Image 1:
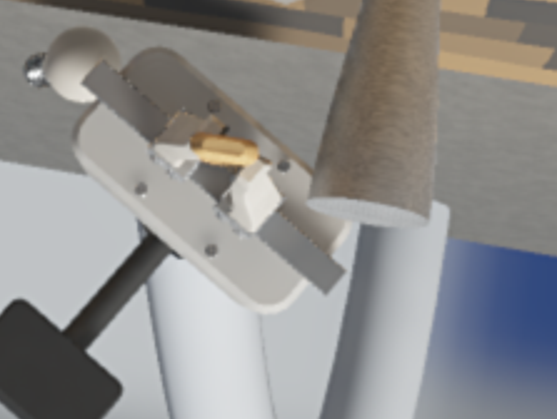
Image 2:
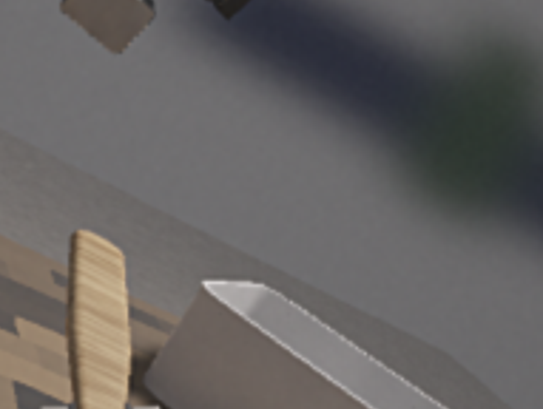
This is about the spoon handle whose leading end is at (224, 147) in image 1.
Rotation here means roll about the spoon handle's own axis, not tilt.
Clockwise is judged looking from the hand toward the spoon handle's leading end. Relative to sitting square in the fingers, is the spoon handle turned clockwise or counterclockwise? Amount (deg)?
clockwise, 32 degrees

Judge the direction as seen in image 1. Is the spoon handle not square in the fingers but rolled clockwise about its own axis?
no

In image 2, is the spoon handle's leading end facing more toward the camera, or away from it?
away
